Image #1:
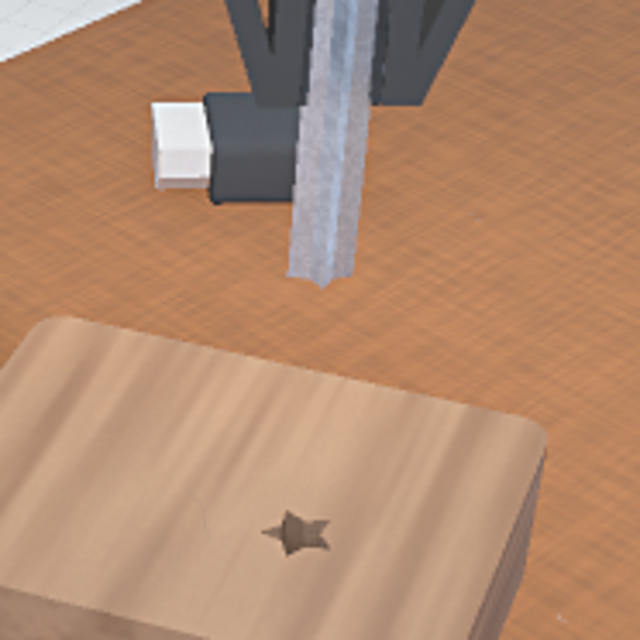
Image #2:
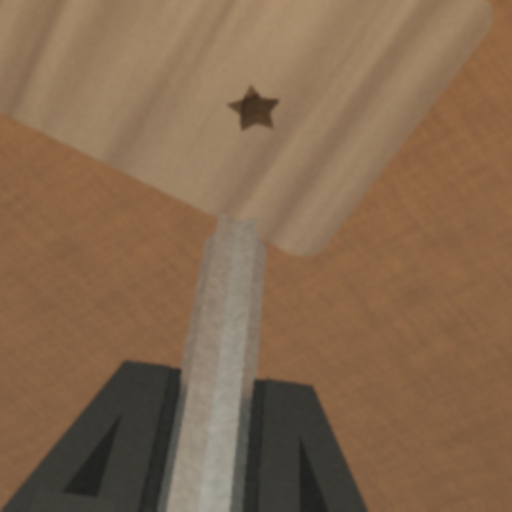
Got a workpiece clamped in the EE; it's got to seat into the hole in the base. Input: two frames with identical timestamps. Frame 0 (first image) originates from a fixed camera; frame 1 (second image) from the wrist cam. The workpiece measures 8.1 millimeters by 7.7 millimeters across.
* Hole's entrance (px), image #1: [298, 533]
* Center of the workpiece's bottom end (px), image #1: [318, 271]
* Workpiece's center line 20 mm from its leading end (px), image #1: [332, 125]
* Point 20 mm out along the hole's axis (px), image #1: [309, 412]
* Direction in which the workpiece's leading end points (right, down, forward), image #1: [-0.02, 0.72, 0.69]
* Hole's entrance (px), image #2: [254, 109]
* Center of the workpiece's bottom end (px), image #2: [236, 234]
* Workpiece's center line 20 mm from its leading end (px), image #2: [220, 352]
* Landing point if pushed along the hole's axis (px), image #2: [256, 96]
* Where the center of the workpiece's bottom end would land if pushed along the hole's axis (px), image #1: [297, 520]

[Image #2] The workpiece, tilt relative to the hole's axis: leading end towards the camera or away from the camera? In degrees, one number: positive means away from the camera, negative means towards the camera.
0.2

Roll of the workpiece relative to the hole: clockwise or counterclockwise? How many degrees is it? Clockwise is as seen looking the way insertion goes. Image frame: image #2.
23.4° counterclockwise

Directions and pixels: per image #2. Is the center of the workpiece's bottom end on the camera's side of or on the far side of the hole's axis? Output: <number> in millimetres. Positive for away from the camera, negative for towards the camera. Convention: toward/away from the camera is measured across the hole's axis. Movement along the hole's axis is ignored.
-2.9

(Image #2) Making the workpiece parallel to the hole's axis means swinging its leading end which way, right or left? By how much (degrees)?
0.2° right

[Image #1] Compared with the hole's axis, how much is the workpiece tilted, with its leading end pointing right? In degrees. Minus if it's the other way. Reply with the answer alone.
-0.2

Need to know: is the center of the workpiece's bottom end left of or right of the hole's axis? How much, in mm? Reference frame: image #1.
0.4 mm left
